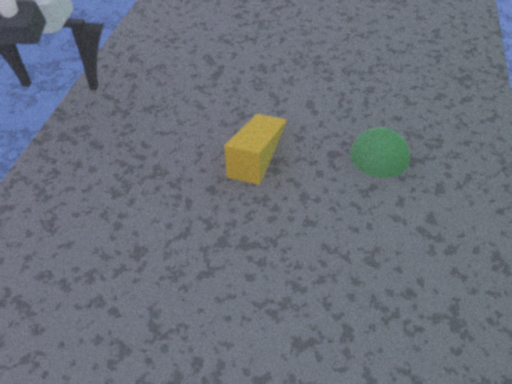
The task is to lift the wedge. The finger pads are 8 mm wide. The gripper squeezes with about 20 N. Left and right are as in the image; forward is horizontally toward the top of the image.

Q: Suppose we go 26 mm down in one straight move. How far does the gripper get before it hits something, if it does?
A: About 19 mm
